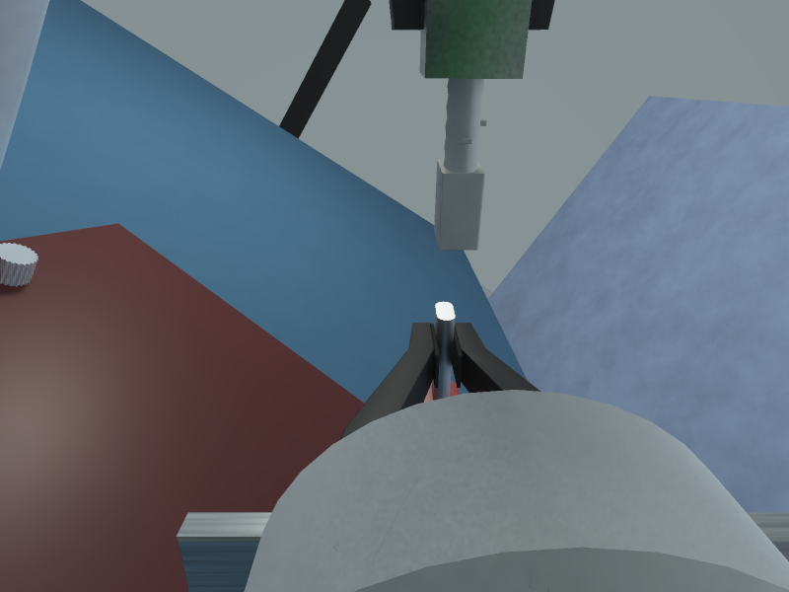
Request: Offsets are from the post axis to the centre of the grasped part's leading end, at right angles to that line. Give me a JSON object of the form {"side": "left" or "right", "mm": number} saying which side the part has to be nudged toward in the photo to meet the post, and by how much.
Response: {"side": "left", "mm": 1.8}
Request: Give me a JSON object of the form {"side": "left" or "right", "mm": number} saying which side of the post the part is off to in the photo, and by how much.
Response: {"side": "right", "mm": 1.8}
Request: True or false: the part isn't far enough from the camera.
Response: False
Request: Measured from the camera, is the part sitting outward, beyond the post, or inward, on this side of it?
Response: Outward
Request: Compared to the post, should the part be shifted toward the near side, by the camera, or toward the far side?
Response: Toward the near side, 1.0 mm.
